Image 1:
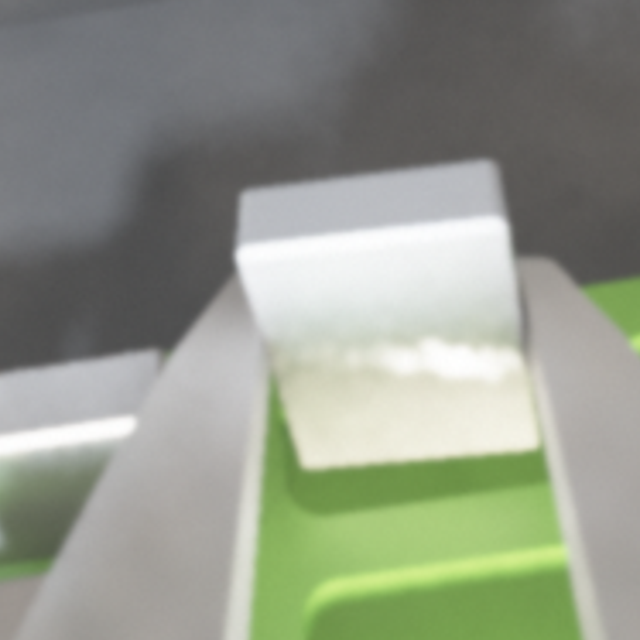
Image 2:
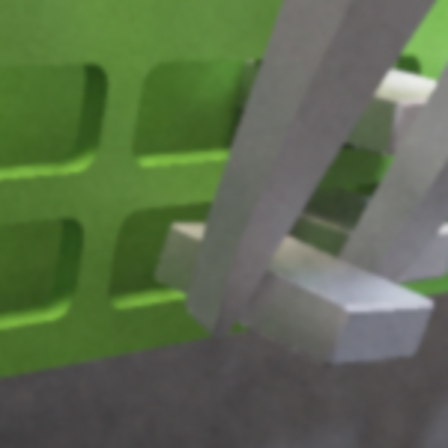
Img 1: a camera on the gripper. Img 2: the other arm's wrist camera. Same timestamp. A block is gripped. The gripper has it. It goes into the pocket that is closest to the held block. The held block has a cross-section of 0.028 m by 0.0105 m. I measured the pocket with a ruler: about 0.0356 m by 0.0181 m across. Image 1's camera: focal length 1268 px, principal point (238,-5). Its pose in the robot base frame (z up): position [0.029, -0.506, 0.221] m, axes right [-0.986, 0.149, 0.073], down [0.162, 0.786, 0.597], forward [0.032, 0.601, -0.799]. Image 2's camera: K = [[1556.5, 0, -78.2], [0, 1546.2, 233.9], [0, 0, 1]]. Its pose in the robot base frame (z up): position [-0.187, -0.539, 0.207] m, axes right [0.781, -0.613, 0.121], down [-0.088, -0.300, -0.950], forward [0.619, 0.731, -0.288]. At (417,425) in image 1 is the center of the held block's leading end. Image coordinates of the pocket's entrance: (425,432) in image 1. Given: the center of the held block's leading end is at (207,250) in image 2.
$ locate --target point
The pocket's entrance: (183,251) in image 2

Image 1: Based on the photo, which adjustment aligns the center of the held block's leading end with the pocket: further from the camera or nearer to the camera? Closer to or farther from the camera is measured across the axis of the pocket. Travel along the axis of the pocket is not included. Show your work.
Image 1: leading end at (417,425), pocket at (425,432)
Image 2: leading end at (207,250), pocket at (183,251)
Let g be the gap along the axis, d the offset away from image 1's camera, and s the offset to the right in image 1
s ≈ -0.9 mm
In image 1 it looks 0.9 mm out along the axis: 0.55 g + 0.84 d = 0.9
In image 2 it looks 3.7 mm out along the axis: 0.79 g + 0.16 d - 0.59 s = 3.7
Solving: g = 4.4 mm, d = -1.8 mm
So: further
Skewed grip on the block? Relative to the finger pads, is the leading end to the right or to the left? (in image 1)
right
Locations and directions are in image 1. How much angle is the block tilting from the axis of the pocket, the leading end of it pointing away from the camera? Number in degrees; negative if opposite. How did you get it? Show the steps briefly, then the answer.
If it were straight, the block would be seen about 34° from end-on
It's seen about 38° from end-on
Its back end leans 38 - 34 = 4° further from the camera, so its leading end points nearer to the camera
So: -4
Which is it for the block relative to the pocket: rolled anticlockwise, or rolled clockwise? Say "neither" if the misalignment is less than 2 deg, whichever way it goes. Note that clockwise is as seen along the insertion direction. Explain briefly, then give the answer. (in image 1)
Across its leading end, its midline runs from (309,435) to (527,415)
Matched to the pocket, that would run from (310,446) to (525,404)
So it's rolled about 7° clockwise
So: clockwise
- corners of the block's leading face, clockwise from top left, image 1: (310,405), (523,385), (532,446), (309,466)
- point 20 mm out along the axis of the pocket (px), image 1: (414,331)
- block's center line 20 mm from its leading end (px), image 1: (391,311)
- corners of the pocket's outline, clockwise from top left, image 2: (120,211), (257,196), (239,288), (104,311)
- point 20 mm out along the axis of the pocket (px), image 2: (270,288)
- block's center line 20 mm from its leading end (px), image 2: (299,294)
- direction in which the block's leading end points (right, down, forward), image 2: [-0.65, -0.36, 0.66]
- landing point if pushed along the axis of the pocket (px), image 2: (188,242)
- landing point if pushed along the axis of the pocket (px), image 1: (419,446)
